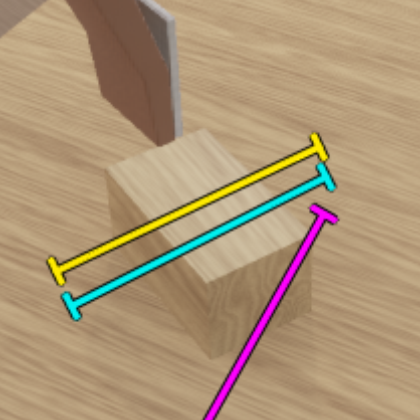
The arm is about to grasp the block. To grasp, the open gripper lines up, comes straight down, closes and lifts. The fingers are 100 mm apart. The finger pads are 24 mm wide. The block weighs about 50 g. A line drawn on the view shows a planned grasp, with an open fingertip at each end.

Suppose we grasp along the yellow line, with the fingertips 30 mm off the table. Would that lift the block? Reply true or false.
true
